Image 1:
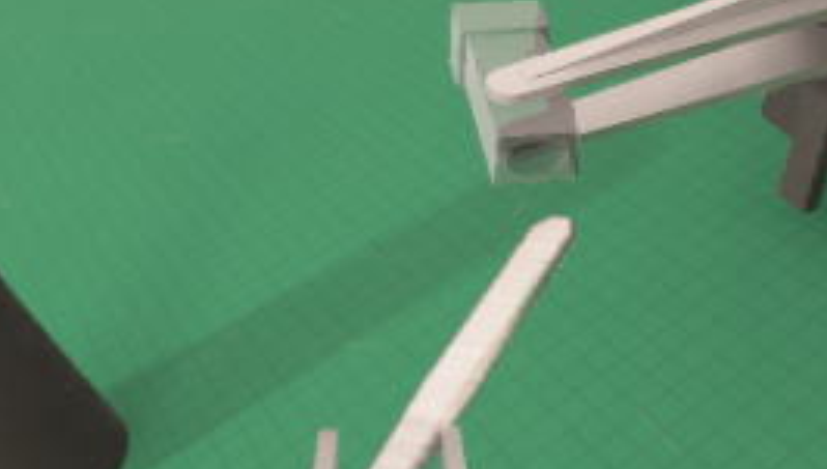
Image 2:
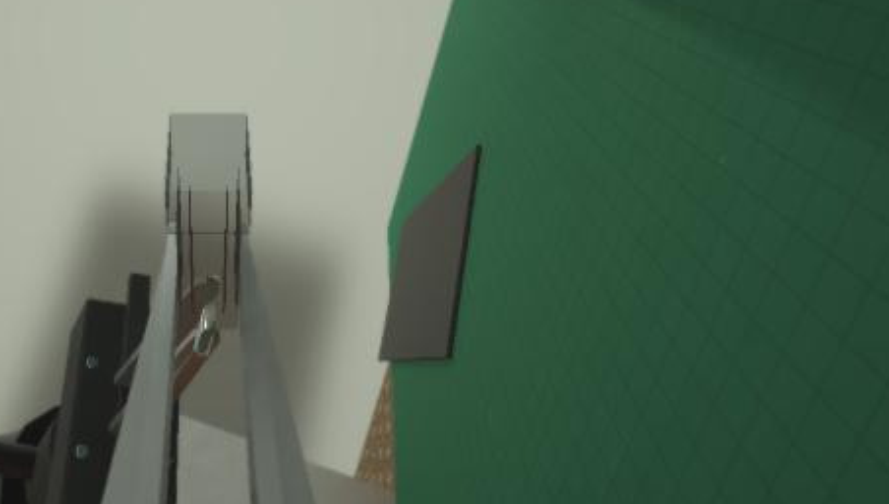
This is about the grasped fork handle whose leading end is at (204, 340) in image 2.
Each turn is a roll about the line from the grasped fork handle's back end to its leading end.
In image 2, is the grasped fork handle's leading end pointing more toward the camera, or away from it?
toward
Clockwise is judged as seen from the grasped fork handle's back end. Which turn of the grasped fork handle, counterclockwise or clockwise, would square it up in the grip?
clockwise
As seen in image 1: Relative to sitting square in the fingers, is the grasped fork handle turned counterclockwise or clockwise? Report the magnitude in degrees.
counterclockwise, 17°
